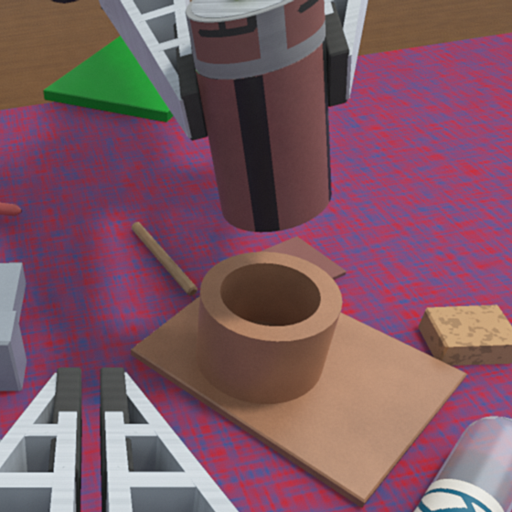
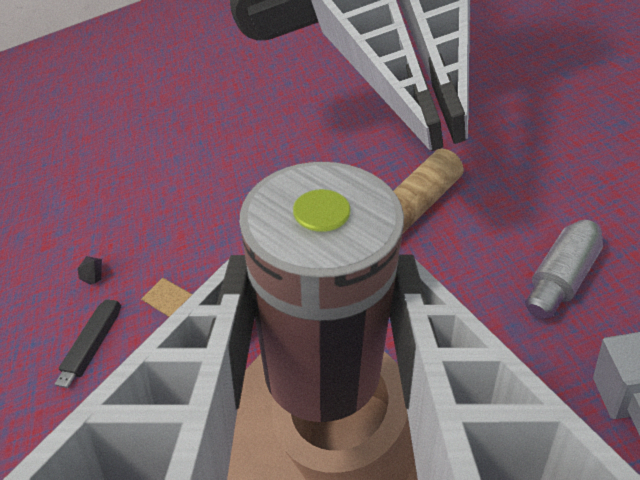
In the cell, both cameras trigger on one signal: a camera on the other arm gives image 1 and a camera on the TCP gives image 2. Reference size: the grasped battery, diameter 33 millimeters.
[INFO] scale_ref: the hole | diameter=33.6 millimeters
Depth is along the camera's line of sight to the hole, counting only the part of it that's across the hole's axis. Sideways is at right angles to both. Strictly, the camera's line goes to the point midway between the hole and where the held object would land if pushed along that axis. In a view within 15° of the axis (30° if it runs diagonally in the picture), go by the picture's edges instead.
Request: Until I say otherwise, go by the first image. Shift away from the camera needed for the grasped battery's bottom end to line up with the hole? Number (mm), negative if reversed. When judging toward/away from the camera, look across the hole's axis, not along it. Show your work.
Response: The first image: lower end at [275, 201], hole at [269, 293]
The second image: lower end at [322, 366], hole at [338, 400]
Let g be the gap along the axis, d the offset away from the first image's camera, and s the offset to the right in the first image
s ≈ -3.4 mm
In the first image it looks 28.5 mm out along the axis: 0.77 g + 0.64 d + 0.01 s = 28.5
In the second image it looks 10.2 mm out along the axis: 0.48 g - 0.73 d + 0.49 s = 10.2
Solving: g = 32.7 mm, d = 5.2 mm
Answer: -5.2
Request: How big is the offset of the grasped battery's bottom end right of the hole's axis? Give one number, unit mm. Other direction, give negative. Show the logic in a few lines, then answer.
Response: Lower end at [275, 201], hole at [269, 293]
Gap along the axis ≈ 32.6 mm
Pushed straight in, it lands at [261, 282]
Its miss has a component of 10.0 px left
Scale that way ≈ 2.97 px/mm
Offset = 10.0 / 2.97 = 3.4 mm
Answer: -3.4
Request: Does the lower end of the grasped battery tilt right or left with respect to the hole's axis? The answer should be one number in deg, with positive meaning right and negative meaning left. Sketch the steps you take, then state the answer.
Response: Lower end at [275, 201]
50 mm back along its center line: [256, 36]
If it were straight, that would be at [304, 29]
The difference has a component of 45.9 px left
At about 4.04 px/mm, that's 45.9 / 4.04 = 11.4 mm
Its back end leans asin(11.4 / 50) = 13° that way, so its lower end points right
Answer: 13
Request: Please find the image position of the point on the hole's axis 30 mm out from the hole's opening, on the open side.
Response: [283, 218]
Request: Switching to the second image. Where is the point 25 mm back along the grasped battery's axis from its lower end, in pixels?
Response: [322, 315]
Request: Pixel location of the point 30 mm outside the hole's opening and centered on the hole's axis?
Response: [317, 354]
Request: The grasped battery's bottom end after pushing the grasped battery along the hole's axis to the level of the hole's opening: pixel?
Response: [345, 416]
